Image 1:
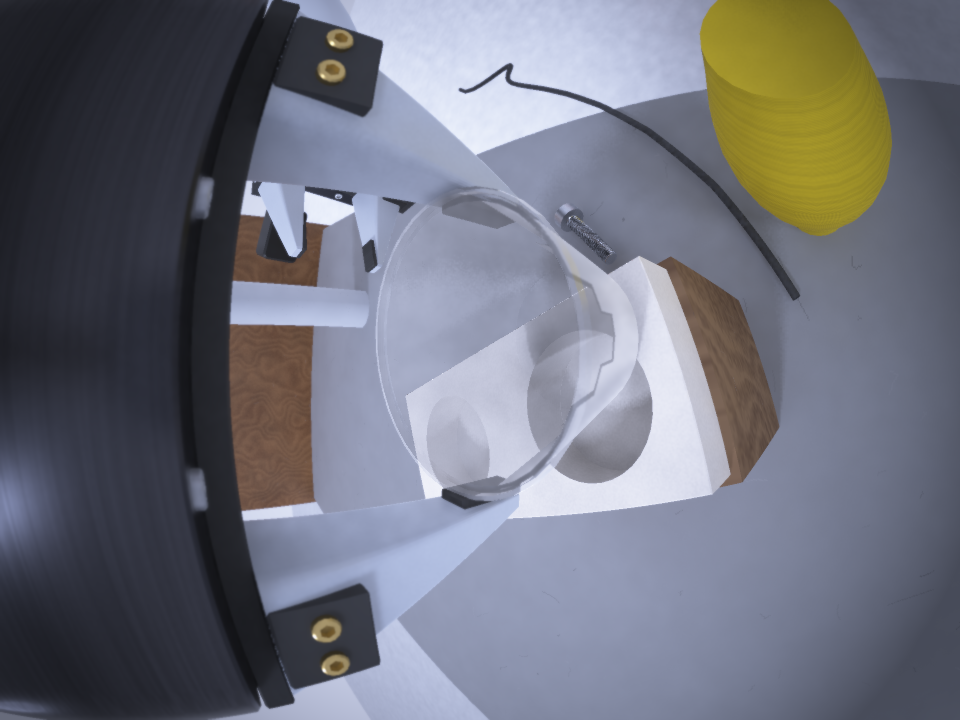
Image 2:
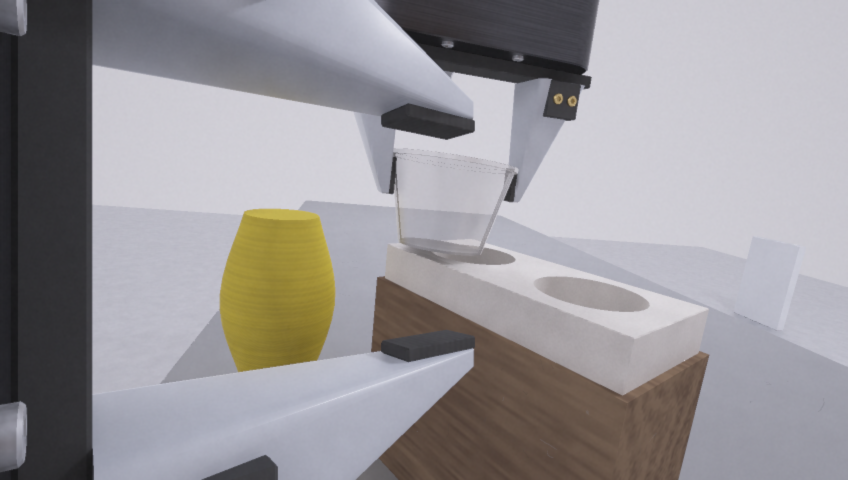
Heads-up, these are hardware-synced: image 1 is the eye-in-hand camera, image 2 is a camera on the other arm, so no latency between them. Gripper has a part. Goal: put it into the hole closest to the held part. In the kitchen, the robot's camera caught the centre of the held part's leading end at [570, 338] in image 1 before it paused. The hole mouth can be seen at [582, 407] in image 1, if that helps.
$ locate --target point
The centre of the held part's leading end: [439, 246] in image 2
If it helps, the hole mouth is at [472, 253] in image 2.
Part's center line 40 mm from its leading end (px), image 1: [462, 344]
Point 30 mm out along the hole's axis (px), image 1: [508, 419]
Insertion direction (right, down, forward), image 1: [0.77, 0.00, 0.63]
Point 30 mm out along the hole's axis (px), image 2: [479, 197]
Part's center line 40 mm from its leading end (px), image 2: [451, 167]
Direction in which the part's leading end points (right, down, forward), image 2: [-0.15, 0.98, 0.12]
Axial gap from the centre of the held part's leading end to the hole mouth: 4 mm
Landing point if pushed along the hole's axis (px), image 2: [438, 253]
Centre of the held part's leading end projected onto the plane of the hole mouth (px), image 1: [577, 338]
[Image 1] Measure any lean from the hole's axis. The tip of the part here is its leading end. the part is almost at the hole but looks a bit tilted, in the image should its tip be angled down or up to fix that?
its tip should be angled down.
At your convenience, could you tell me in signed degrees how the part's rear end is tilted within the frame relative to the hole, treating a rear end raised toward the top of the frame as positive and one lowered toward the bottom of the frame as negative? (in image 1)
-5°
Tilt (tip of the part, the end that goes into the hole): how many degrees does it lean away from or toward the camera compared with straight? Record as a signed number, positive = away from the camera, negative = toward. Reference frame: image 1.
3°
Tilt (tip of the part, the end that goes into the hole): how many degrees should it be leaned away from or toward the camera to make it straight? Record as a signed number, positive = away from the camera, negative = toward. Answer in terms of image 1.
-3°
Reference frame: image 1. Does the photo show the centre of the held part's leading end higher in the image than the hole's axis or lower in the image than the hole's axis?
Higher
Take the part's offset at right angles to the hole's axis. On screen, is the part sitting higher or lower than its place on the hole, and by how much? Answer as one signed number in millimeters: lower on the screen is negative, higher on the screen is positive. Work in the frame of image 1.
+20 mm
